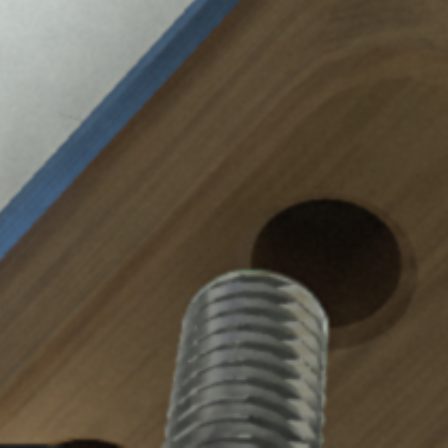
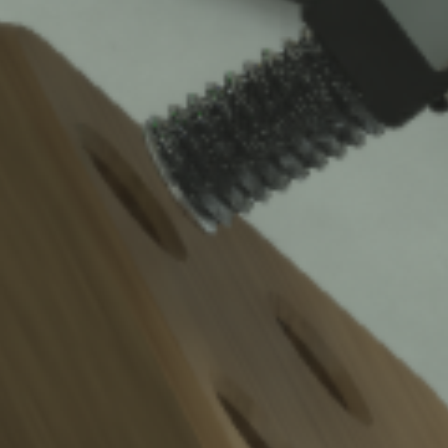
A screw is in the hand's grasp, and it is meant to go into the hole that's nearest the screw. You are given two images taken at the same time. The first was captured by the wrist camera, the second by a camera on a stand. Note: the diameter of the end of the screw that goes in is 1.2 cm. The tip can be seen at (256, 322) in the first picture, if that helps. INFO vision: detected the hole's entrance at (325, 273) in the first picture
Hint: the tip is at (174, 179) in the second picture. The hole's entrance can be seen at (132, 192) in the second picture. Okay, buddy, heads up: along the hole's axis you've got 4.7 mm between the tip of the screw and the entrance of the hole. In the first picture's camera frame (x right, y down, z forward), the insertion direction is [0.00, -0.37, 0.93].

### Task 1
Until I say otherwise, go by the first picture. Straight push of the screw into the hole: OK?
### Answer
No. Swing the screw's rear end 7° to the near side, pivoting on its tip. Shift the screw 5.4 mm right and 2.0 mm to the near side. Then push it straight in.
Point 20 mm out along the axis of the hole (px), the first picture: (319, 427)
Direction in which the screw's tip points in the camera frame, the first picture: [0.01, -0.48, 0.88]
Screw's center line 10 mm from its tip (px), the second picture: (272, 121)
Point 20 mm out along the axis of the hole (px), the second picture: (310, 54)
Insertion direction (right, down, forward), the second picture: [-0.76, 0.61, 0.23]
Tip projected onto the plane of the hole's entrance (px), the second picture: (132, 211)
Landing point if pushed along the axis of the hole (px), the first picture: (259, 289)
